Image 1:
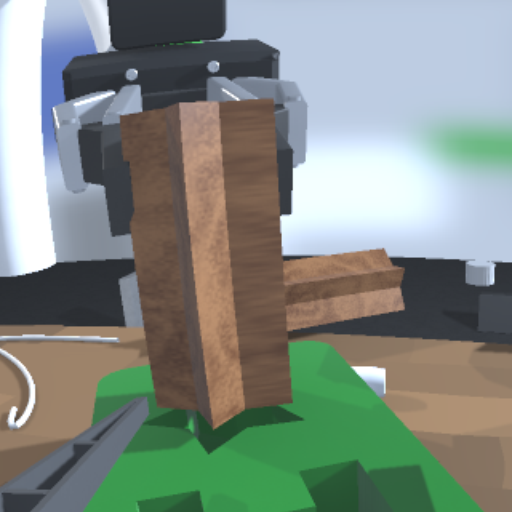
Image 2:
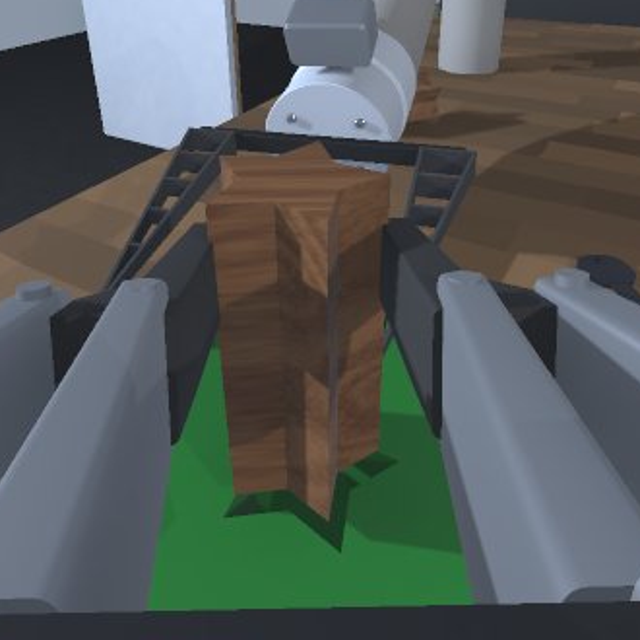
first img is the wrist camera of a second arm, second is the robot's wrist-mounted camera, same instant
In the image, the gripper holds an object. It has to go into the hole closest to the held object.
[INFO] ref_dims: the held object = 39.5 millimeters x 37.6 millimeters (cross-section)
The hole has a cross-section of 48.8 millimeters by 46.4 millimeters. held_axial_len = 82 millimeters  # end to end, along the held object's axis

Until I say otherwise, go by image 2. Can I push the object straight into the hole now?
Yes. It's lined up and straight, so guide it straight in.

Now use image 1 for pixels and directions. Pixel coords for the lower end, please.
x=227, y=395

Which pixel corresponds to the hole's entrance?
x=225, y=409

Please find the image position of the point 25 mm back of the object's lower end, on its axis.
x=217, y=313

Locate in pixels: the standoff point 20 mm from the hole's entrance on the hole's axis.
x=217, y=346

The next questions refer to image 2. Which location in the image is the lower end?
x=300, y=451

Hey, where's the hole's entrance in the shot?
x=305, y=463

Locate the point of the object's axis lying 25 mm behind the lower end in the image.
x=298, y=380

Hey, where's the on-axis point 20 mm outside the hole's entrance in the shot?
x=303, y=408

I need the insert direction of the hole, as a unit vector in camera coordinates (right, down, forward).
[0.02, 0.91, 0.41]

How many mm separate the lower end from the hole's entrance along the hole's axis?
4.4 mm

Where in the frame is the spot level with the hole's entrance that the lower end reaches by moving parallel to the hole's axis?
x=301, y=463

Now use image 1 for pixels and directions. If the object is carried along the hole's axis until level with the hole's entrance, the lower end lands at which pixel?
x=228, y=409

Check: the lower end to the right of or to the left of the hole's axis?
Right

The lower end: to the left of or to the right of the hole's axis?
Right
